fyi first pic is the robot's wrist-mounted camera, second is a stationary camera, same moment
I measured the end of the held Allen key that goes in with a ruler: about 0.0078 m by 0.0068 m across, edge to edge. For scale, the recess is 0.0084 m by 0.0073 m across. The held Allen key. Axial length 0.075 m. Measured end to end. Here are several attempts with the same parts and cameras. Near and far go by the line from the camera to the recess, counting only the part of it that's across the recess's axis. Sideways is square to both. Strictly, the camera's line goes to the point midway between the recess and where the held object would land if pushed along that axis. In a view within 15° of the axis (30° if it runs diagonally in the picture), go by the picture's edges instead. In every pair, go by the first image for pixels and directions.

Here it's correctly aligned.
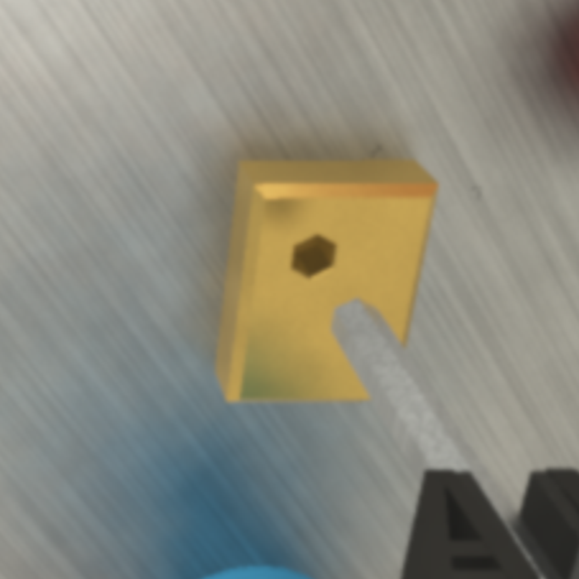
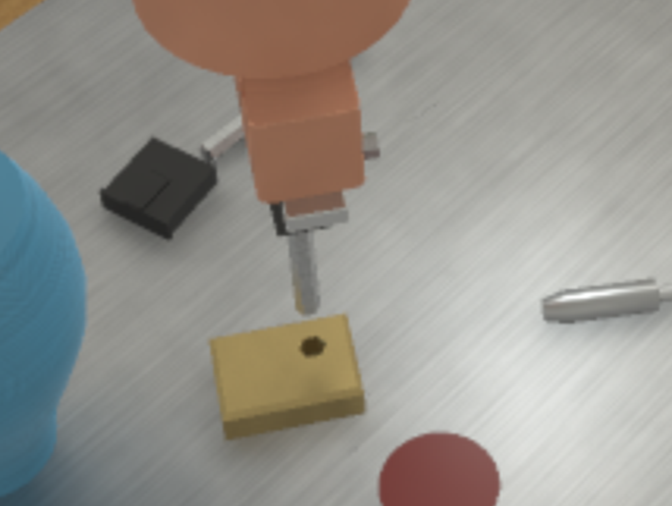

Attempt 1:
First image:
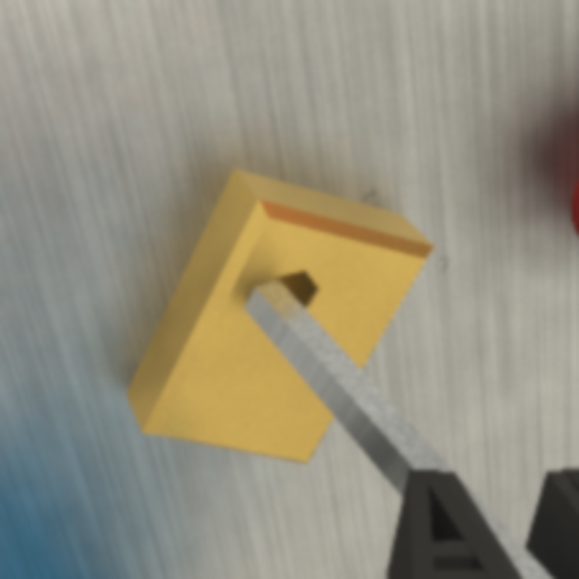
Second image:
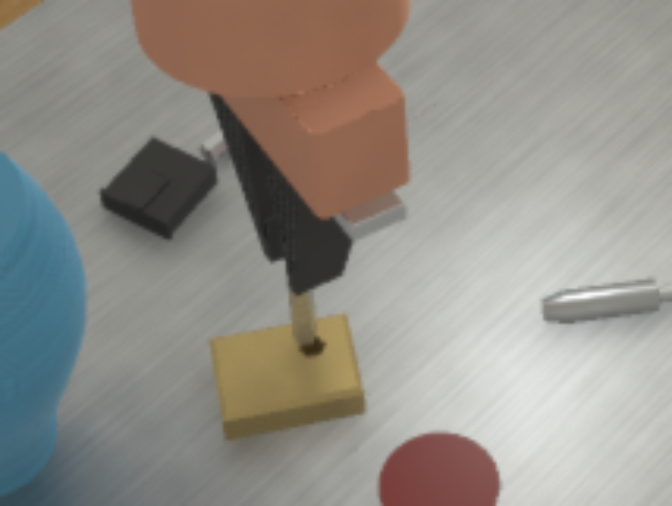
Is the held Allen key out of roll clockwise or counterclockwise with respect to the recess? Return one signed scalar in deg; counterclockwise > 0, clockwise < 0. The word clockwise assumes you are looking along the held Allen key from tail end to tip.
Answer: -1
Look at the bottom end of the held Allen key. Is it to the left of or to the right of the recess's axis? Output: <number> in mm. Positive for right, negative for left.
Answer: -3.7
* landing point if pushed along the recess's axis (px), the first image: (264, 297)

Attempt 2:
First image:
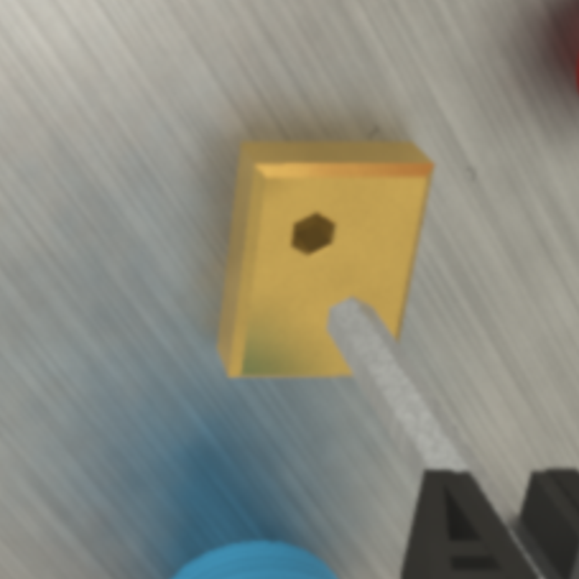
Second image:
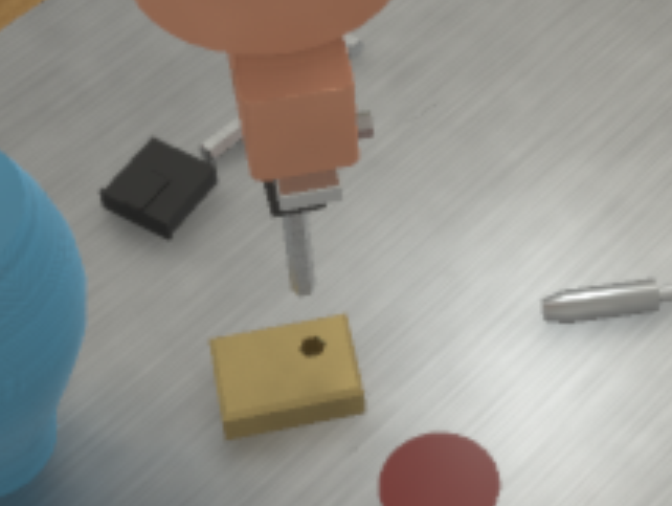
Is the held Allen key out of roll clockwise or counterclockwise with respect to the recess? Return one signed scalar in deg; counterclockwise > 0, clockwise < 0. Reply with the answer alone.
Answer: +1
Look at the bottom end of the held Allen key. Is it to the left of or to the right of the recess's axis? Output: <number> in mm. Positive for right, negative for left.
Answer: -2.4
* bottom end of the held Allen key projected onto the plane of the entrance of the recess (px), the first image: (299, 238)

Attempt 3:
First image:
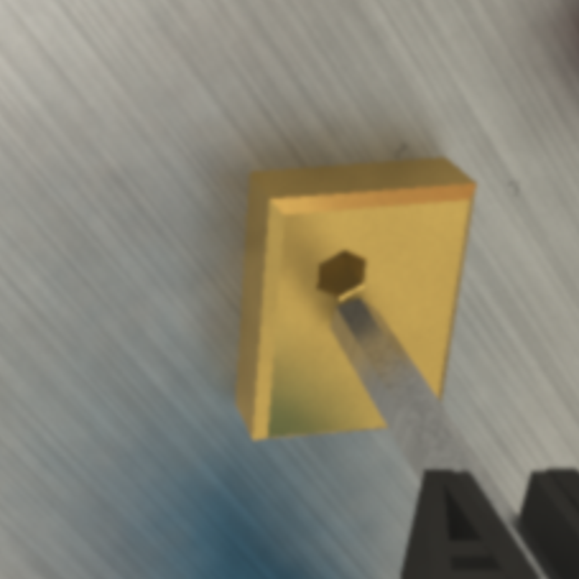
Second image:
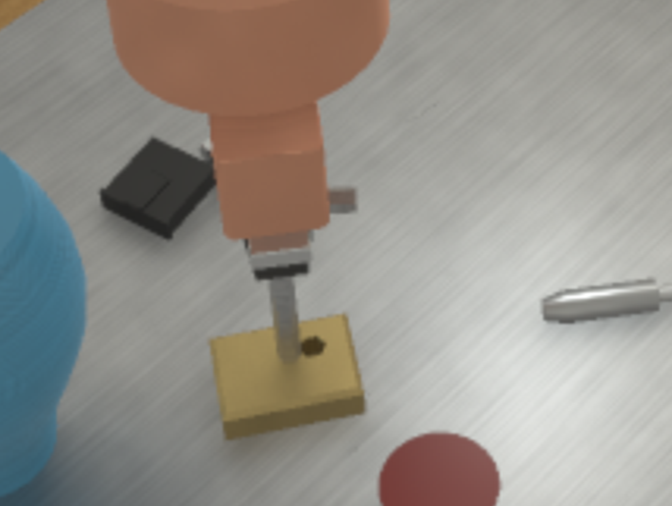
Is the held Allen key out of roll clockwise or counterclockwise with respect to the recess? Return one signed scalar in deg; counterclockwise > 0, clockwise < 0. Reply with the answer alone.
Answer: -9
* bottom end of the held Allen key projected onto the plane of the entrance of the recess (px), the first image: (351, 315)

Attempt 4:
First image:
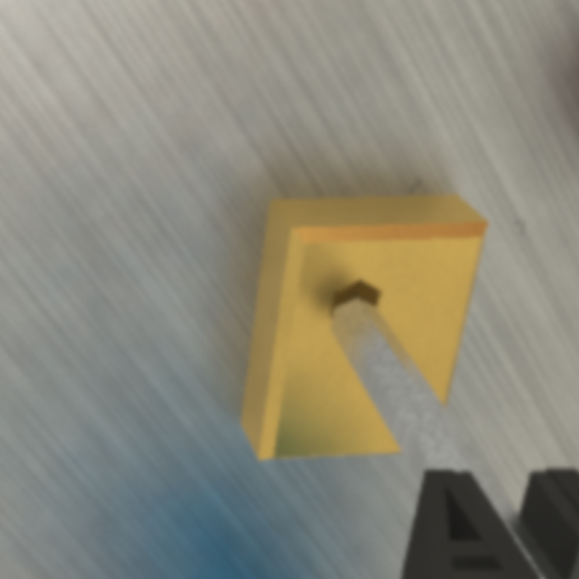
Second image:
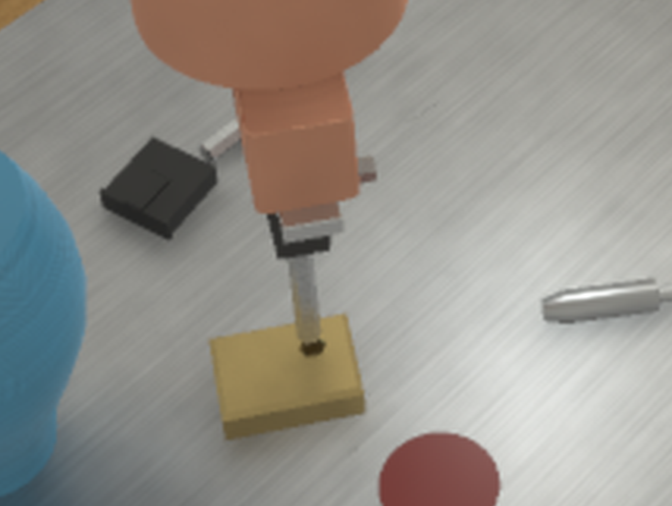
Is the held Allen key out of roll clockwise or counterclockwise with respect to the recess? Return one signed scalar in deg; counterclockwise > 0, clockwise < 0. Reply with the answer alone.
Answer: 0
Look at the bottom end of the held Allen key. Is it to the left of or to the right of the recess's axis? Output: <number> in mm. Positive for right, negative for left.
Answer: -1.7
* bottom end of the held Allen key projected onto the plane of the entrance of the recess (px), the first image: (344, 306)
